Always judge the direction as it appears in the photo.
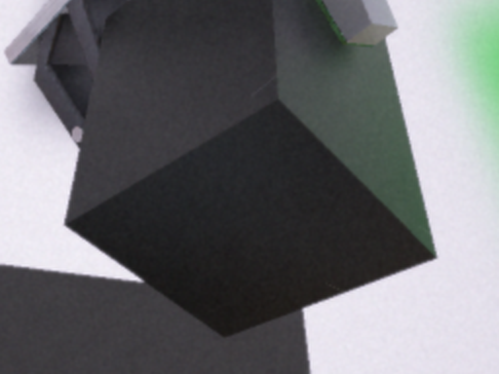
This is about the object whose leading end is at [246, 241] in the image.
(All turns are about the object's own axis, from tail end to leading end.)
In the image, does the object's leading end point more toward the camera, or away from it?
toward
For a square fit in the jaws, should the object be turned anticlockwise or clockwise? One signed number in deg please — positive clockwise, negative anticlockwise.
-6
